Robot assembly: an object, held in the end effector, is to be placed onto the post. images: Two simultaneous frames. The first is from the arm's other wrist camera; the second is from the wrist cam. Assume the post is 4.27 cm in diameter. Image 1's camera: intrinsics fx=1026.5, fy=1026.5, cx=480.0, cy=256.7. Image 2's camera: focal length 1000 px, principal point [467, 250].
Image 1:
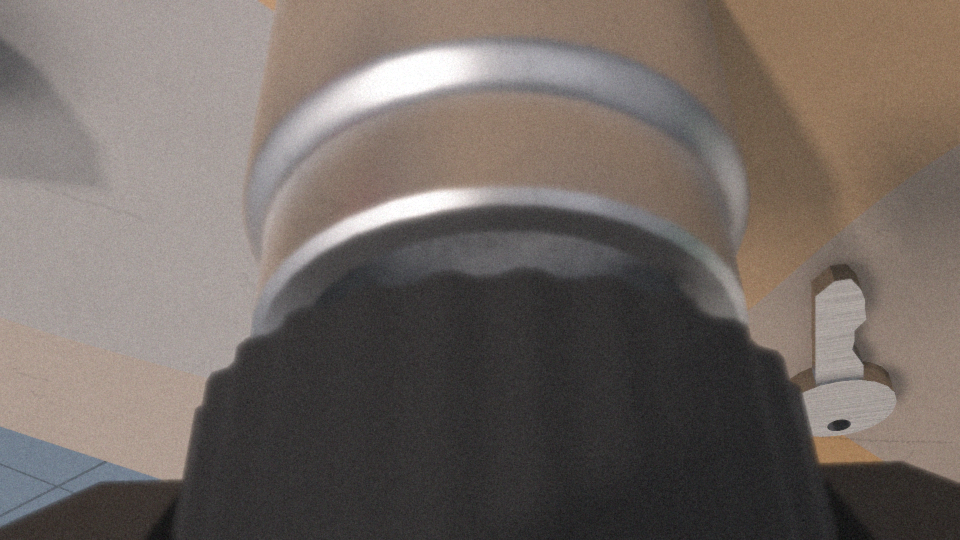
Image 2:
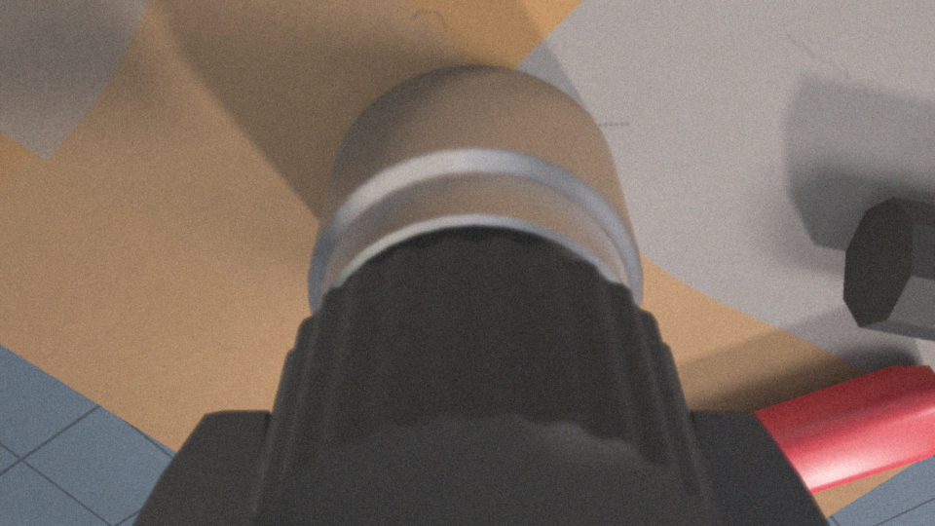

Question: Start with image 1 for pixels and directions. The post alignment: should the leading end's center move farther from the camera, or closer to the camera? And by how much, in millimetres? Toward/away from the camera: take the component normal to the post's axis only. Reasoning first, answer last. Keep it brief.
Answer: Image 1: leading end at [499, 452], post at [499, 362]
Image 2: leading end at [479, 405], post at [476, 360]
Let g be the gap along the axis, d the offset away from image 1's camera, and s the offset to the right in image 1
s ≈ -0.3 mm
In image 1 it looks 7.3 mm out along the axis: 0.84 g + 0.55 d = 7.3
In image 2 it looks 5.5 mm out along the axis: 0.62 g - 0.79 d - 0.01 s = 5.5
Solving: g = 8.8 mm, d = -0.1 mm
Final answer: 0.1 mm farther
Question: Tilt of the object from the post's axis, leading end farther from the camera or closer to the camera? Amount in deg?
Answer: 0 degrees
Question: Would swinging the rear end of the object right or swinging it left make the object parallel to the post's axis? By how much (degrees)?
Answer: 0 degrees
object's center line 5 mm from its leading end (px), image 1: [500, 510]
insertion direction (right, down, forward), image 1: [-0.01, -0.78, 0.63]
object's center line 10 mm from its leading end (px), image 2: [479, 463]
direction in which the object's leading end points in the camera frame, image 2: [0.00, -0.53, 0.85]
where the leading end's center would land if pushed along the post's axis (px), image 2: [478, 361]
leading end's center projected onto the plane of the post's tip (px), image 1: [496, 361]
